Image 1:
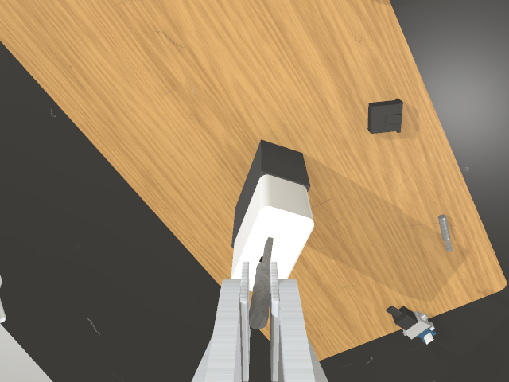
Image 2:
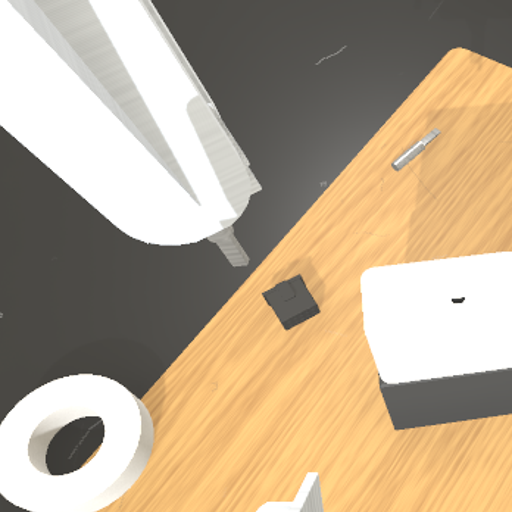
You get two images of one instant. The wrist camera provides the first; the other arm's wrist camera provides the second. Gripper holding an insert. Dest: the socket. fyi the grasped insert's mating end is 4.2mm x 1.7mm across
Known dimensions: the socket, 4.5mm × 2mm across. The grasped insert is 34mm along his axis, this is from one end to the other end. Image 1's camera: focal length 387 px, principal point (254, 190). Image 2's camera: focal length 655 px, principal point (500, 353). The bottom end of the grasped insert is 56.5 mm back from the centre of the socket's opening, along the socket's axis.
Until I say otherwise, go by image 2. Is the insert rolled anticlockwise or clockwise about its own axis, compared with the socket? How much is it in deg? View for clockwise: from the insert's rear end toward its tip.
Hard to tell from this view: probably between 16° clockwise and 14° anticlockwise. I'd look again from closer, or from another side.
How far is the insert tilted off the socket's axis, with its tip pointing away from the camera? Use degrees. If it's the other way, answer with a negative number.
6
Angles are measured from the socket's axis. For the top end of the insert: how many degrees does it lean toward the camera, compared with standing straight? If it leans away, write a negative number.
+6°
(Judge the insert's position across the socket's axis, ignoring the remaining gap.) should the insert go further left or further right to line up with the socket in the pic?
further right
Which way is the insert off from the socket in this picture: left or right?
left
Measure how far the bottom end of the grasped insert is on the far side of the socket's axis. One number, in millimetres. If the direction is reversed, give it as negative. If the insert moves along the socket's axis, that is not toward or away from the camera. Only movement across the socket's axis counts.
-7.2
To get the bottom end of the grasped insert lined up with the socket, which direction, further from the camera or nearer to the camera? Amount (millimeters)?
Further, 7.2 mm
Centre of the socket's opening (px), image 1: (261, 259)
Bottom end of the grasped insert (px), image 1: (268, 241)
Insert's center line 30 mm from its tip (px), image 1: (259, 309)
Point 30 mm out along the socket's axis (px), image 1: (262, 302)
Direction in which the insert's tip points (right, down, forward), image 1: [0.11, -0.46, 0.88]
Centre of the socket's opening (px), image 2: (458, 300)
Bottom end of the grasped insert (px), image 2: (240, 262)
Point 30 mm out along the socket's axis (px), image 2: (454, 247)
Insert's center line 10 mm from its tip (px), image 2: (225, 241)
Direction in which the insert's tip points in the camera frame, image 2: [-0.05, 0.34, 0.94]
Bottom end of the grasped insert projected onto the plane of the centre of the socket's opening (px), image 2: (301, 365)
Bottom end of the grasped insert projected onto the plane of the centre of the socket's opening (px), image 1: (266, 165)
